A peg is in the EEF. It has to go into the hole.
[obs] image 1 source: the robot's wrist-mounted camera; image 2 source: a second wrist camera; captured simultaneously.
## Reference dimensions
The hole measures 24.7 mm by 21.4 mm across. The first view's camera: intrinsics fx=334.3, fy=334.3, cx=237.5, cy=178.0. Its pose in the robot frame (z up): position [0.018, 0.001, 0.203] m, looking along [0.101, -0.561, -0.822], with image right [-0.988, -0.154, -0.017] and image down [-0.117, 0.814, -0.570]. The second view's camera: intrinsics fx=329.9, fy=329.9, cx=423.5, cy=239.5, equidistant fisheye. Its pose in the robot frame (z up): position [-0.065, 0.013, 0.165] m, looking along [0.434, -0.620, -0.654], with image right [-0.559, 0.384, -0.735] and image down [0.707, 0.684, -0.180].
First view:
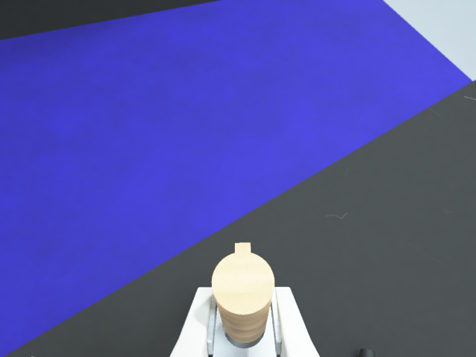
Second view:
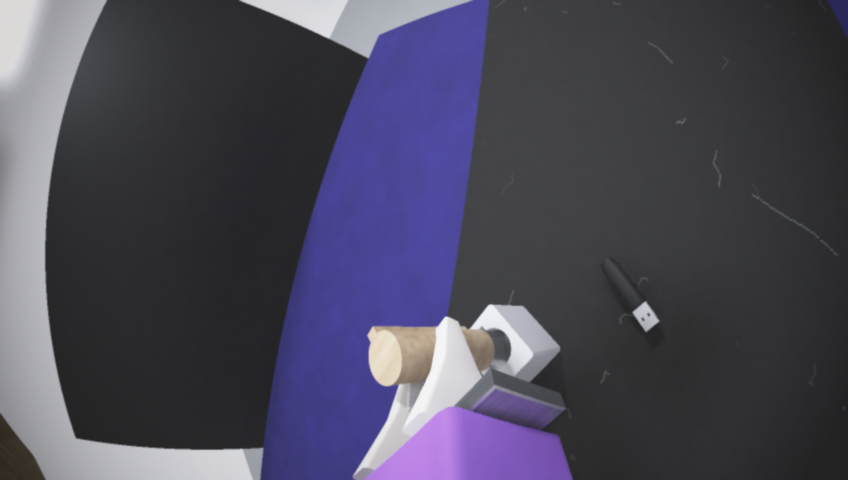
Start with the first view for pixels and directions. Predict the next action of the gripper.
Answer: It's lined up and straight, so push it straight in.
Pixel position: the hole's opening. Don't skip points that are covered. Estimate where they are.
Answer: (244, 324)
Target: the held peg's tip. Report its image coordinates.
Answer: (244, 318)
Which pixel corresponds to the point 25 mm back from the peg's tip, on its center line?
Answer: (244, 304)
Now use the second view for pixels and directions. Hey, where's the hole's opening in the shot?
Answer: (493, 348)
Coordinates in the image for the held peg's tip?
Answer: (476, 350)
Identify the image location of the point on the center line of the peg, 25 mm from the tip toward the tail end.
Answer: (440, 354)
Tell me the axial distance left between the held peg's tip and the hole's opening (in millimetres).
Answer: 14.1
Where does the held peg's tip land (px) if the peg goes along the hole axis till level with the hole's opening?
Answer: (493, 348)
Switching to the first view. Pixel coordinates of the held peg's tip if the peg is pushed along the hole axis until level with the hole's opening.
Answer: (244, 324)
